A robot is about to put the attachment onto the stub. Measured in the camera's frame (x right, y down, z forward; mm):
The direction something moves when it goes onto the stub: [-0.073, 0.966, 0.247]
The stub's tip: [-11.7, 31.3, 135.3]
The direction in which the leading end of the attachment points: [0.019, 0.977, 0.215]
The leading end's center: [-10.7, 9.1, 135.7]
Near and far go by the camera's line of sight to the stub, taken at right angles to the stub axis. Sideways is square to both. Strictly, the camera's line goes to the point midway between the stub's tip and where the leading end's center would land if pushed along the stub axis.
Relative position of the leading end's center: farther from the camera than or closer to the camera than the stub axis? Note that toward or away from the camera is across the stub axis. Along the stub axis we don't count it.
farther

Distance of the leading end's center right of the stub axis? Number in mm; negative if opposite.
0

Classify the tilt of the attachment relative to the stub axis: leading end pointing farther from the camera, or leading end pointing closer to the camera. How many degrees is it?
2.3 deg closer

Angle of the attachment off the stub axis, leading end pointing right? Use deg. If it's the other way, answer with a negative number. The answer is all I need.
5.2
